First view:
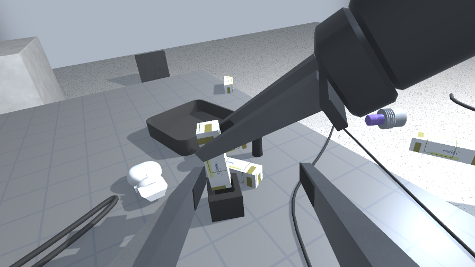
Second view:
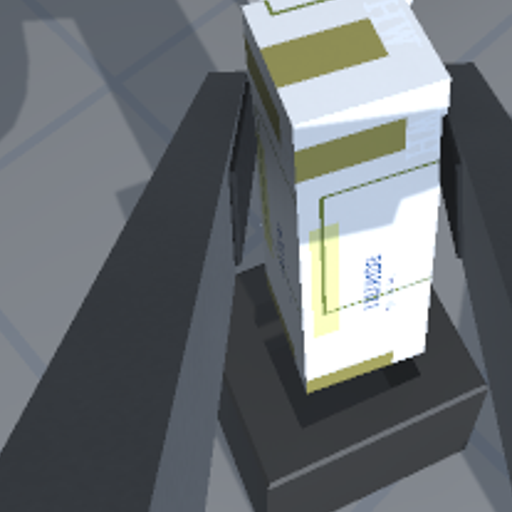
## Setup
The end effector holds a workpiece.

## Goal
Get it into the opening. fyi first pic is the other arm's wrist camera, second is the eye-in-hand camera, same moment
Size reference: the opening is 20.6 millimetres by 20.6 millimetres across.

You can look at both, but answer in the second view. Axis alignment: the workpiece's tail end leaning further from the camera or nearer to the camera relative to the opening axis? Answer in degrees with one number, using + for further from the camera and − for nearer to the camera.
+3
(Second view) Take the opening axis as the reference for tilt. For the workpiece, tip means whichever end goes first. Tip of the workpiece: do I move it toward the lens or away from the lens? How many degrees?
Away from the lens, 3°
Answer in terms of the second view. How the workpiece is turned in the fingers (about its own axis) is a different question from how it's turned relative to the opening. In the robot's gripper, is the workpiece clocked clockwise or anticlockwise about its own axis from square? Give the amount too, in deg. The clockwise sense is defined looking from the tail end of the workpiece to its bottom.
Anticlockwise, 19°
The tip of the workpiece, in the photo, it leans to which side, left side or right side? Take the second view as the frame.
right
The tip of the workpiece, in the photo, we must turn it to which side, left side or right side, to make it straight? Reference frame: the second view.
left
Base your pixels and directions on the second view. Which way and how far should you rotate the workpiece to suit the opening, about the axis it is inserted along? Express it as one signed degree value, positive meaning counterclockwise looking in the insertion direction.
+5°
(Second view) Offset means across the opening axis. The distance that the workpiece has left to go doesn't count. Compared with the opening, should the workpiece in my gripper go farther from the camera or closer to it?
It should go closer to the camera.
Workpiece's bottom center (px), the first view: (221, 182)
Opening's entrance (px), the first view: (223, 186)
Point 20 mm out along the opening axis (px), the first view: (221, 170)
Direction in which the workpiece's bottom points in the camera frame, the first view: [0.16, 0.84, 0.52]
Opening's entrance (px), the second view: (333, 341)
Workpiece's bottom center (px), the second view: (343, 316)
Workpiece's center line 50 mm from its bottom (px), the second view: (342, 124)
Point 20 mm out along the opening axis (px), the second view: (340, 284)
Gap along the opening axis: 3.3 mm
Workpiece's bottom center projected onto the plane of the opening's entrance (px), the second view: (342, 325)
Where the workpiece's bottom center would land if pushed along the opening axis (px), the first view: (221, 184)
